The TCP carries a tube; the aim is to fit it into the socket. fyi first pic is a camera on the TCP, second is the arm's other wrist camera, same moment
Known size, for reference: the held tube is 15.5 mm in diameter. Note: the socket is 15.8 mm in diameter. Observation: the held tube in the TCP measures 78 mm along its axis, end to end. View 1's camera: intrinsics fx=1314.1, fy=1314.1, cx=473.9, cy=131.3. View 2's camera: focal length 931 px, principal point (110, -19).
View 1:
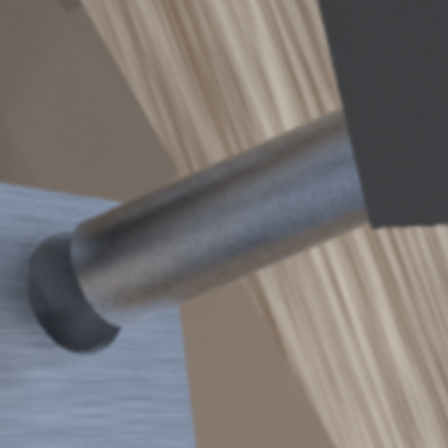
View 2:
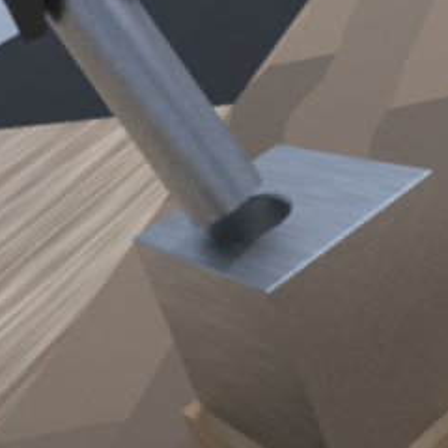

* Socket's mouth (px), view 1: (78, 292)
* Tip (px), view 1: (106, 273)
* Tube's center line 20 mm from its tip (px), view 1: (233, 218)
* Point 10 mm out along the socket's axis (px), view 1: (130, 273)
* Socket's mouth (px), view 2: (247, 217)
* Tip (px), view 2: (227, 201)
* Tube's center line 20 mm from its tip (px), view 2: (163, 110)
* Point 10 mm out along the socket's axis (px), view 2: (228, 168)
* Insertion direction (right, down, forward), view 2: [0.37, 0.92, 0.14]
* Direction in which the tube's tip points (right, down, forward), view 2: [0.58, 0.82, -0.02]
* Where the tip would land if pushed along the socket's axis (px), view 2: (234, 220)
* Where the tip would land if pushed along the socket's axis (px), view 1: (86, 280)
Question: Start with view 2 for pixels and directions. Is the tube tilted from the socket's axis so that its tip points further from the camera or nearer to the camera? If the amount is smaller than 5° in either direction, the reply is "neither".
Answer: Nearer
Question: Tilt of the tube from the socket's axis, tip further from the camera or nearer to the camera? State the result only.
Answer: Nearer
